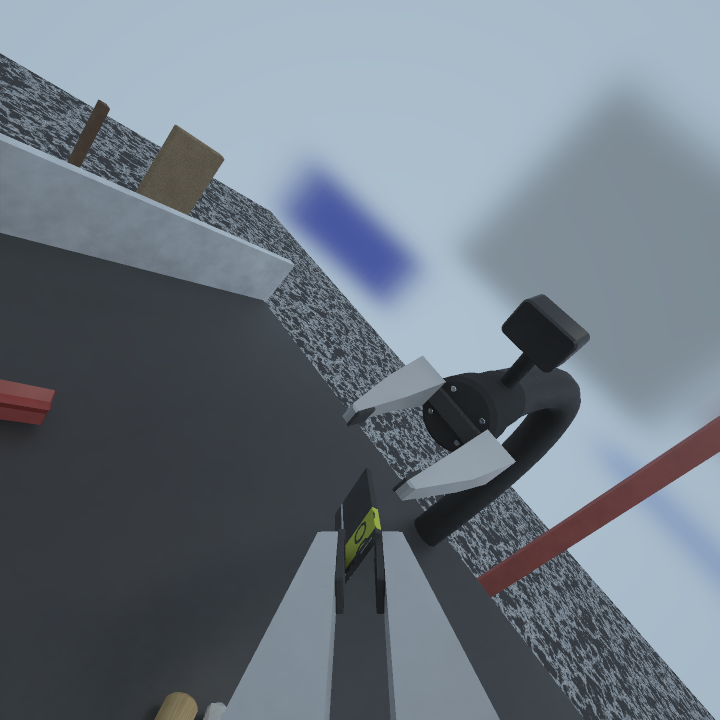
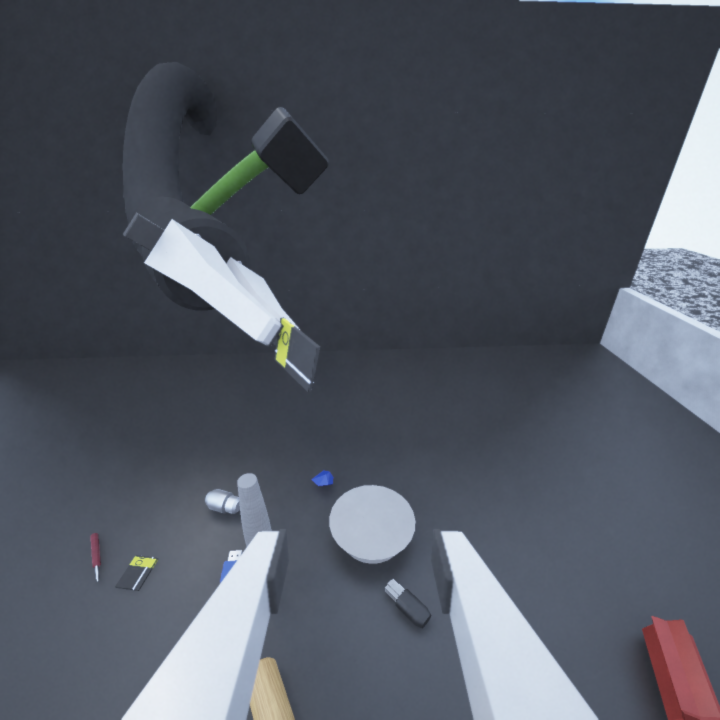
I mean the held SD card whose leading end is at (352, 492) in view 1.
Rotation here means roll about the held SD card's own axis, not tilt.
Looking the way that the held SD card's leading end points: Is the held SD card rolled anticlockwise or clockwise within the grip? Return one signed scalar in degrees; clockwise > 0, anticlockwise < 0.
30.2
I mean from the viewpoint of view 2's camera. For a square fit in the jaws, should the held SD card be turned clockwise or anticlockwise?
clockwise
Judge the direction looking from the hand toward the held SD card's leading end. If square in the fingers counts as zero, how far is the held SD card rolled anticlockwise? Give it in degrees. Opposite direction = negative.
-30.2
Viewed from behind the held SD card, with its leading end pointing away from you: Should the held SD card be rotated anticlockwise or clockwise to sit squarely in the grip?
anticlockwise
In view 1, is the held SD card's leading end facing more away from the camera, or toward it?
away
